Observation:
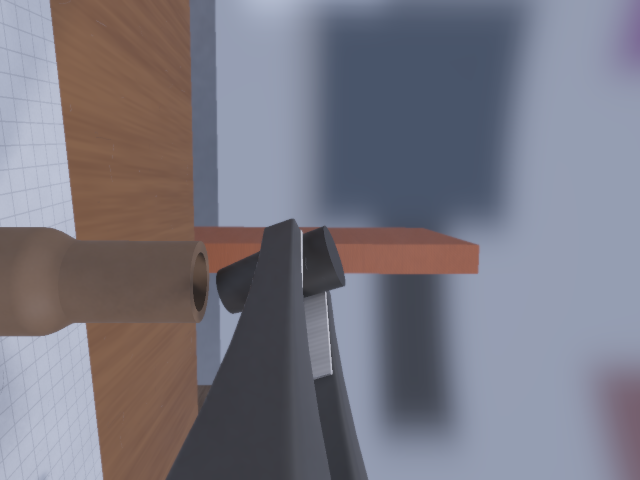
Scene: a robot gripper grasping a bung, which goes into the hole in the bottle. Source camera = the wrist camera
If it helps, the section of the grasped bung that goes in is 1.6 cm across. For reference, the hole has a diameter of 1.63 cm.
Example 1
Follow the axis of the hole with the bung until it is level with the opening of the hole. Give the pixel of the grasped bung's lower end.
[200, 291]

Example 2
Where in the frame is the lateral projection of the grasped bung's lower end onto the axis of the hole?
[227, 281]

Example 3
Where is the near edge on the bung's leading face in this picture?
[218, 293]

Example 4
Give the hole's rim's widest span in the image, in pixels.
59 px

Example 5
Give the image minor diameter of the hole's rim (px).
14 px

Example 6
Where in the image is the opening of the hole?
[200, 281]

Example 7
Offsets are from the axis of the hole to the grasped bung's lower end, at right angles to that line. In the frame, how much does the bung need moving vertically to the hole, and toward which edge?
2.6 mm, toward the top edge

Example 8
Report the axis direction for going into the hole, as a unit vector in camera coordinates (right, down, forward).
[-1.00, -0.01, -0.03]

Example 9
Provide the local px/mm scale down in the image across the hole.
3.6

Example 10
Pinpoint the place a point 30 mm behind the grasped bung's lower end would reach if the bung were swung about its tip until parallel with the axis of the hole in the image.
[335, 291]

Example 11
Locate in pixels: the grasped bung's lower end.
[227, 291]

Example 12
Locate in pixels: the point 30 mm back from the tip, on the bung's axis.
[329, 257]

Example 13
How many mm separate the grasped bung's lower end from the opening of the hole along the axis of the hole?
7.5 mm

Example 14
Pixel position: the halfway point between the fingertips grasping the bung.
[299, 260]

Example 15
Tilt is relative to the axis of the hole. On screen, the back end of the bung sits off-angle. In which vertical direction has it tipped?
Up

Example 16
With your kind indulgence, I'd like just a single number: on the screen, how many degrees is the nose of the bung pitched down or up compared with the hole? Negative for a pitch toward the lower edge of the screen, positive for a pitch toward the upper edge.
-17°

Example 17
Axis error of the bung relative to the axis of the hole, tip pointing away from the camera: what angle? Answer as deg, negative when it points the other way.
13

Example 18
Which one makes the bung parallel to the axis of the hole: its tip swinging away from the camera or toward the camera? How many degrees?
toward, 13°
